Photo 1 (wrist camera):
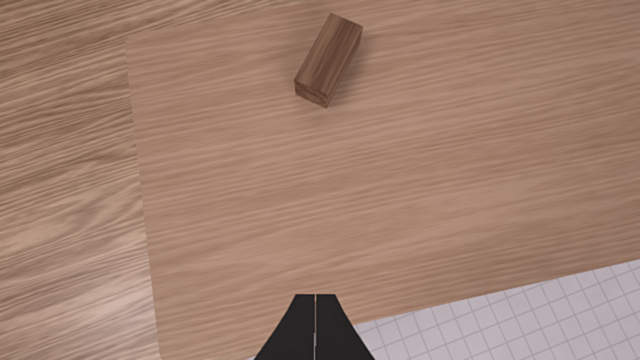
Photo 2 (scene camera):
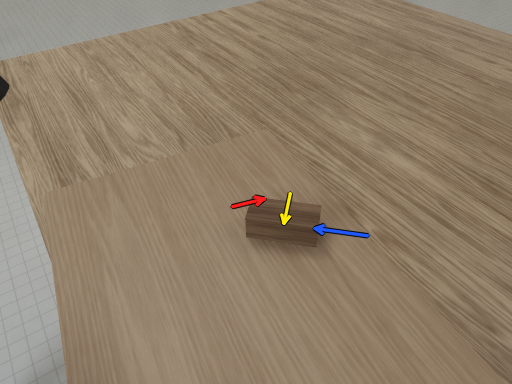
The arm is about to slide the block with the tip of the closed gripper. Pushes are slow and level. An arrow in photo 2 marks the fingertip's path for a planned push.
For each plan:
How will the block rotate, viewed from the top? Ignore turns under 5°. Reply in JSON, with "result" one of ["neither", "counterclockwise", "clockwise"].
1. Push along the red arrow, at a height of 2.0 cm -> {"result": "clockwise"}
